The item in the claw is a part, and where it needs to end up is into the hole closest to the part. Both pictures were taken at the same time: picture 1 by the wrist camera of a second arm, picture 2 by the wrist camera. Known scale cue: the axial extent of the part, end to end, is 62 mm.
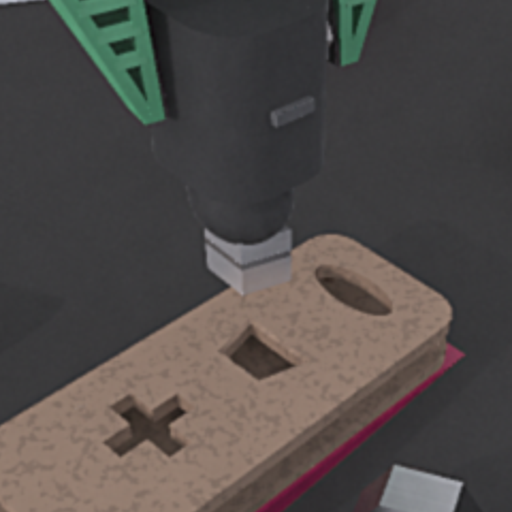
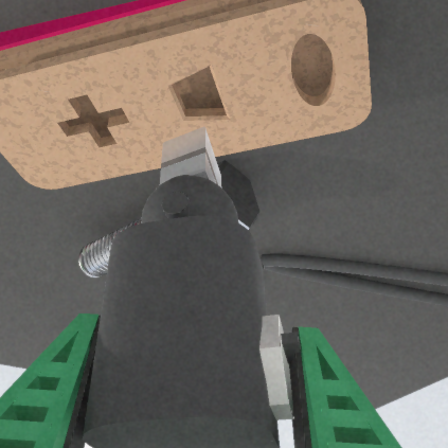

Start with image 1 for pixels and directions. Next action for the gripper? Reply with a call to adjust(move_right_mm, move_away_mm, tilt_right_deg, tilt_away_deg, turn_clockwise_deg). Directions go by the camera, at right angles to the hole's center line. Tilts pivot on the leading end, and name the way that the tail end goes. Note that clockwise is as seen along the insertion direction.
adjust(2.2, -1.3, 0, 0, -3)

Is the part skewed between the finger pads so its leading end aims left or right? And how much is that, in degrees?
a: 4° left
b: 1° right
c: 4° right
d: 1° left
a
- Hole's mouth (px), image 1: [259, 352]
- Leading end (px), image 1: [245, 271]
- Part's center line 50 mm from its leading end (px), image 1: [234, 55]
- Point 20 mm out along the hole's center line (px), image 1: [256, 286]
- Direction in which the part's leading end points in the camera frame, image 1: [-0.07, 0.67, 0.74]
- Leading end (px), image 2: [191, 154]
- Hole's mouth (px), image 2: [198, 98]
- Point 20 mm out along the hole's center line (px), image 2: [198, 150]
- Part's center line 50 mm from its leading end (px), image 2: [187, 367]
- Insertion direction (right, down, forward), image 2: [-0.01, -0.72, 0.69]
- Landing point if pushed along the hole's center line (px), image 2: [192, 92]
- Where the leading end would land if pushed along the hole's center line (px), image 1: [249, 348]
